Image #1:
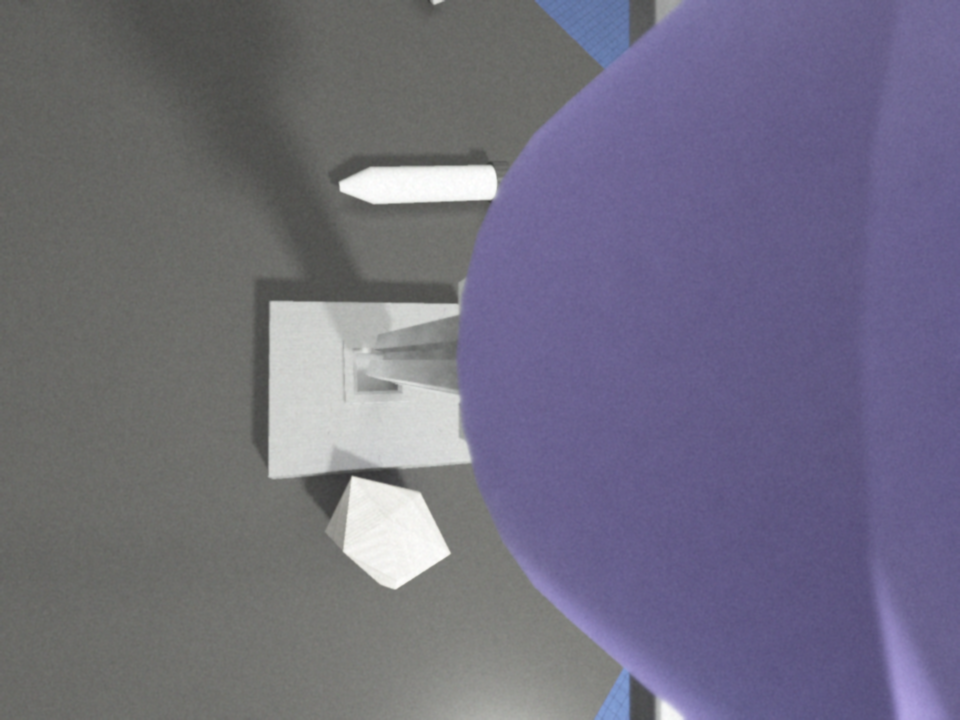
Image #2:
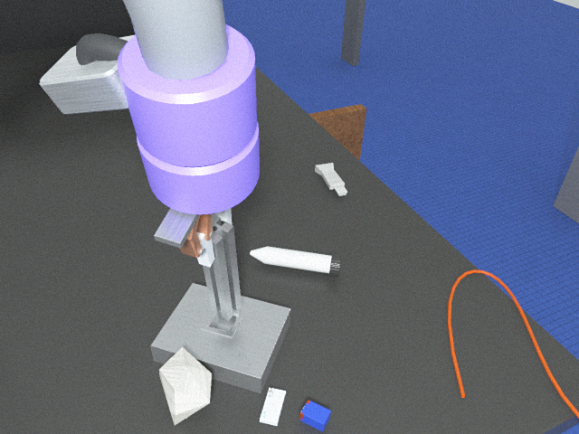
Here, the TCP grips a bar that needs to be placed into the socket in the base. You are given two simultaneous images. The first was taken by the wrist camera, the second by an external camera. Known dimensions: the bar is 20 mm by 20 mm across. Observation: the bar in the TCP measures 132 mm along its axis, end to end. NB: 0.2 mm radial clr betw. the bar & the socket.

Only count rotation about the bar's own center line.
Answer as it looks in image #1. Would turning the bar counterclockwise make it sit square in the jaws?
yes
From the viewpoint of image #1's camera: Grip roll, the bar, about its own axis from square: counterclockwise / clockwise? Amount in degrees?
clockwise, 17°
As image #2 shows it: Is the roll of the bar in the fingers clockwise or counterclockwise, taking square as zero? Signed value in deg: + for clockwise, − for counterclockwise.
17
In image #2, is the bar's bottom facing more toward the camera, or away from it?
away
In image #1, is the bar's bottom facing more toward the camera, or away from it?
away
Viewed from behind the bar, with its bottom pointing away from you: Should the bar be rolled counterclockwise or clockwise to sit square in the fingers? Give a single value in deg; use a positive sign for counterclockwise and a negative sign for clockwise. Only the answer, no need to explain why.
17
